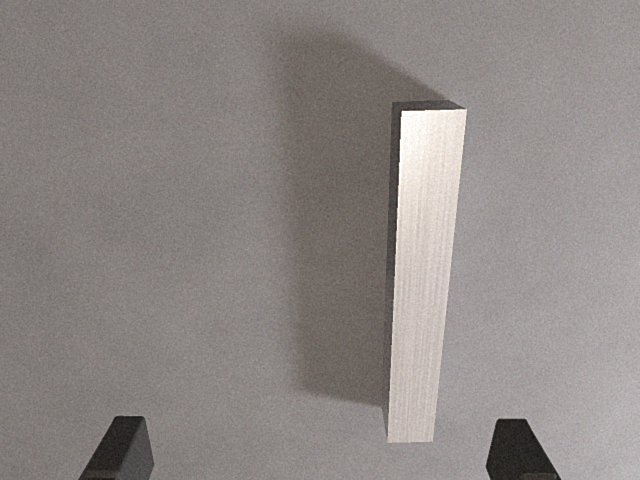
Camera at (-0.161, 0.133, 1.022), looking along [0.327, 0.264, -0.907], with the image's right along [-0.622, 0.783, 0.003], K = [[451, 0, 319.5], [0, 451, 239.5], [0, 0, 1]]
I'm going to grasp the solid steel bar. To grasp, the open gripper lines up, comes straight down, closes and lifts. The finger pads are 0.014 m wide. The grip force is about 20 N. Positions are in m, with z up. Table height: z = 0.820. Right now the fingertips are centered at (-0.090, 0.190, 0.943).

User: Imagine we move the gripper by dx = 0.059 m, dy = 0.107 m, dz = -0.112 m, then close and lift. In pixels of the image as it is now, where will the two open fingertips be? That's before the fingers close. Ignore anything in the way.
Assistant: (328, 421) and (473, 422)

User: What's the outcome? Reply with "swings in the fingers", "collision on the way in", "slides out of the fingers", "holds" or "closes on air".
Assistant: swings in the fingers
